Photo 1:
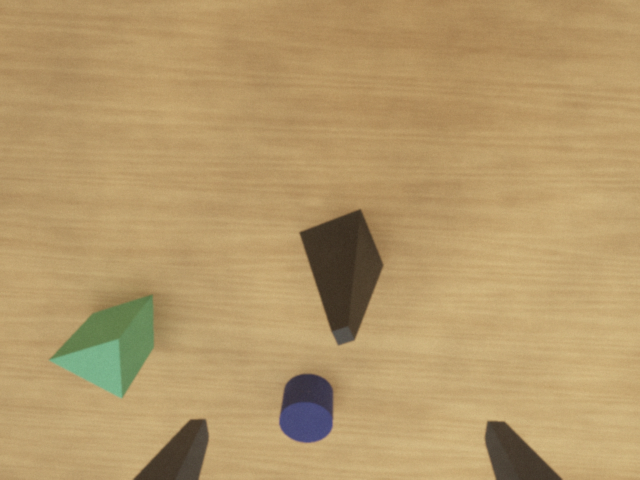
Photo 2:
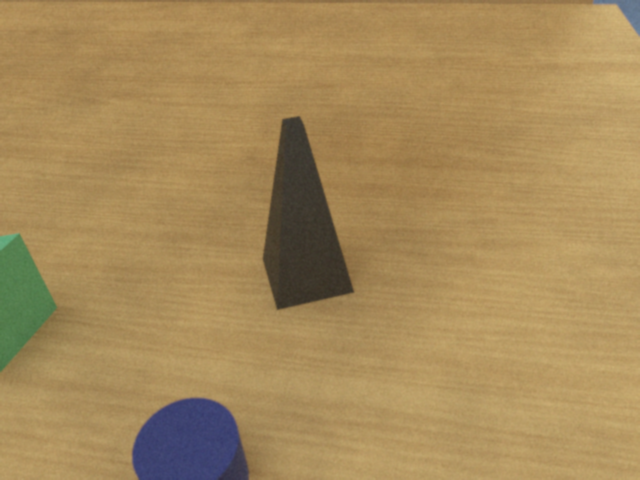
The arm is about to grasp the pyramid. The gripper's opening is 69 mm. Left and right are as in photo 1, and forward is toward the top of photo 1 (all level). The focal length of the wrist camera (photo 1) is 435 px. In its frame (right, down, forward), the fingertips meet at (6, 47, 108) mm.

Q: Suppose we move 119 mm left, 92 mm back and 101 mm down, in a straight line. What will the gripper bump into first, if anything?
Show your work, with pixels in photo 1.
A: Path of the gripper's tip: (344, 428) to (124, 399)
Height above the table: 120 mm to 19 mm
Nothing is in the way.
Answer: Nothing
